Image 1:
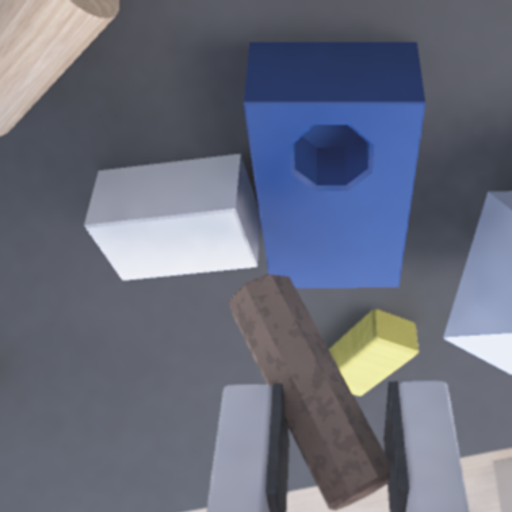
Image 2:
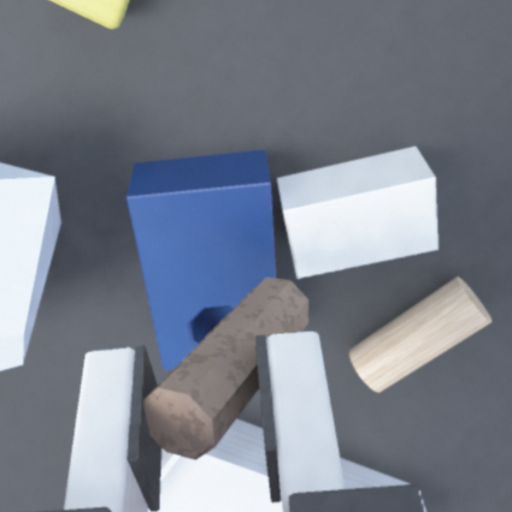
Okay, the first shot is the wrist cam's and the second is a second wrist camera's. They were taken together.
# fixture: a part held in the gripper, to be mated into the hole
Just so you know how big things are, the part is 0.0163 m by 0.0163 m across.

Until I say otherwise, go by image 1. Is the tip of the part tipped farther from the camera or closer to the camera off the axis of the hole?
Closer
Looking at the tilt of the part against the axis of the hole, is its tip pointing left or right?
Left
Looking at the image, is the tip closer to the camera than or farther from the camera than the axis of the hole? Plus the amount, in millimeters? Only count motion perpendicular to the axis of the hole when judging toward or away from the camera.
25.1 mm farther
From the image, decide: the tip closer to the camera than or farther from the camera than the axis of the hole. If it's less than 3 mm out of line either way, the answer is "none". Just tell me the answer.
Farther
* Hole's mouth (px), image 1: (331, 159)
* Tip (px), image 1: (258, 292)
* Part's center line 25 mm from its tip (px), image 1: (302, 375)
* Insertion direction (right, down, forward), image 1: [-0.02, -0.86, 0.51]
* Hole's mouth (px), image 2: (219, 331)
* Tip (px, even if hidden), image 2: (280, 305)
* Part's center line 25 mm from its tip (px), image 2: (241, 350)
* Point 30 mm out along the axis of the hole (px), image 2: (220, 398)
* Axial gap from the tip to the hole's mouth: 20.8 mm
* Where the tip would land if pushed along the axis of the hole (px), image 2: (274, 262)
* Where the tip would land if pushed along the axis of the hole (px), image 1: (262, 230)
